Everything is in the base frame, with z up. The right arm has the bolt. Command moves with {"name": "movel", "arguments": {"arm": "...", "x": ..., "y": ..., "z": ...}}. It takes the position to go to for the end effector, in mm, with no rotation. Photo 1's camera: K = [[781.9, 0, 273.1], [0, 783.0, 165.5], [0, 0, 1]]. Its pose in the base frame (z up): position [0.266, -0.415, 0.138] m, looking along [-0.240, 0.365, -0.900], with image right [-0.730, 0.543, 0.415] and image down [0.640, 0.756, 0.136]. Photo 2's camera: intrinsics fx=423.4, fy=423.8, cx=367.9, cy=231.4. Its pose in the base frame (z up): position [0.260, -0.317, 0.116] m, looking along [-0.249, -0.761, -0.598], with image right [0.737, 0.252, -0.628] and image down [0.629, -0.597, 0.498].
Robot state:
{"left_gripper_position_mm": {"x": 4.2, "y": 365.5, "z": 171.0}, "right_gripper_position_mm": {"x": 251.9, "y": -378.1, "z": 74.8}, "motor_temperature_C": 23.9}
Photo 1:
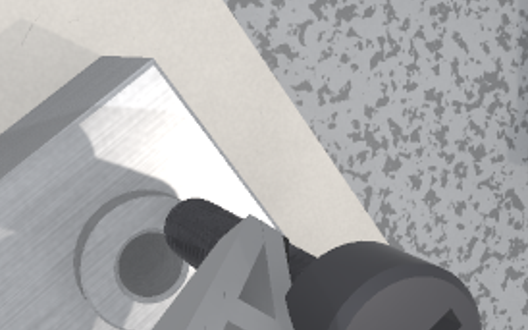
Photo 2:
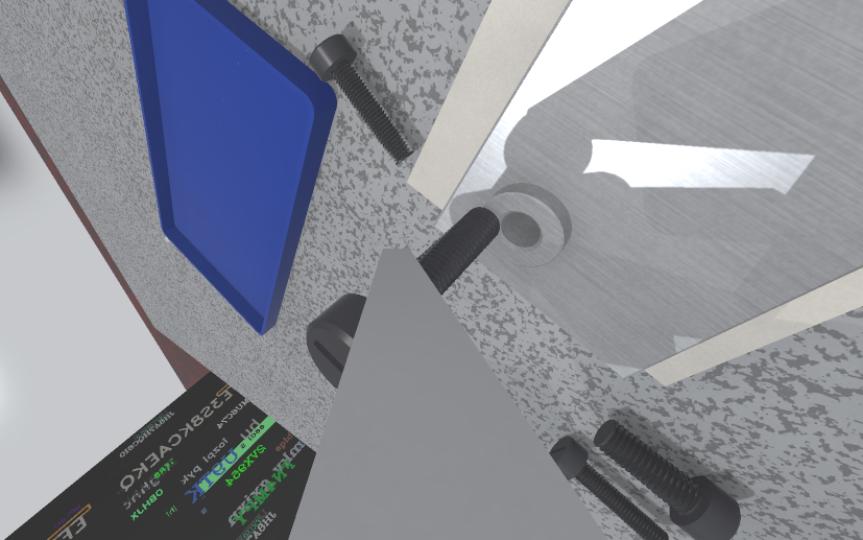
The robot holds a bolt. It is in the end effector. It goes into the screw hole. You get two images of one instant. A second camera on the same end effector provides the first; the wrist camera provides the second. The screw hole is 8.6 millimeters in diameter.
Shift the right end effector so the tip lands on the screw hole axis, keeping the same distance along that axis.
{"name": "movel", "arguments": {"arm": "right", "x": 258.7, "y": -376.6, "z": 74.8}}
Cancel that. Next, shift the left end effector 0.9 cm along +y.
{"name": "movel", "arguments": {"arm": "left", "x": 4.2, "y": 374.5, "z": 171.0}}
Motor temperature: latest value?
23.9 C
